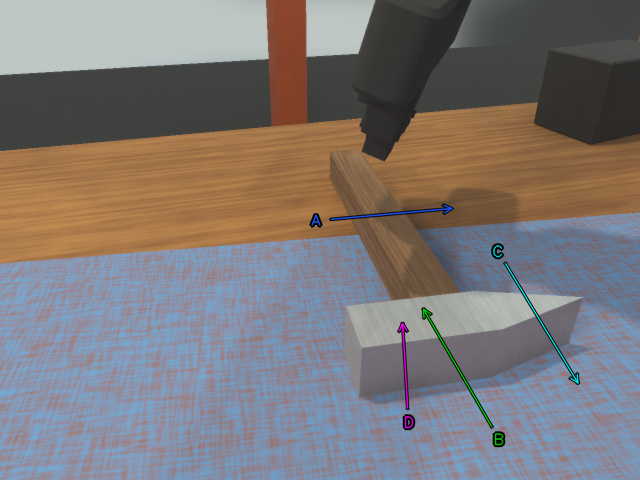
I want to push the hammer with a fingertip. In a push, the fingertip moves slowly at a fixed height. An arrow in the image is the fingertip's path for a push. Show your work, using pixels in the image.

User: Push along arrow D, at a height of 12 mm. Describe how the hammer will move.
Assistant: Center of mass: (436, 320)
Path: (407, 408) to (402, 323)
Looking along the push, its line passes 14 mm left of the center of mass.
Pushing on the left turns it clockwise.
Answer: It slides, and turns clockwise by about 20° (seen from above).
